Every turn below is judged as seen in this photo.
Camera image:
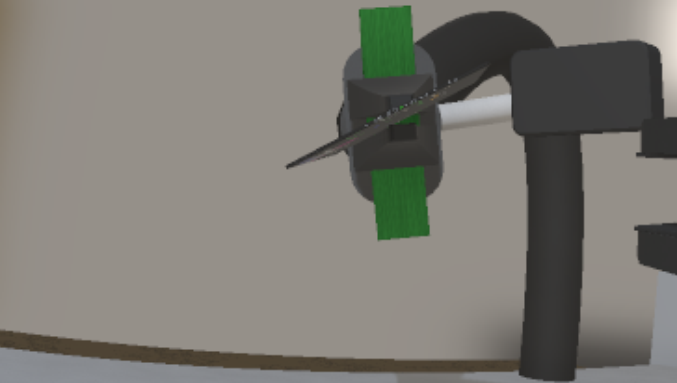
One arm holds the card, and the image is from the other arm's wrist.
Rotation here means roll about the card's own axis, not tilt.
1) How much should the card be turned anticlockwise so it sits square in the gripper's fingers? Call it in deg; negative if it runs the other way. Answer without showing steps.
-22
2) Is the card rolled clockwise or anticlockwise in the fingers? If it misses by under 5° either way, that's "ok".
anticlockwise
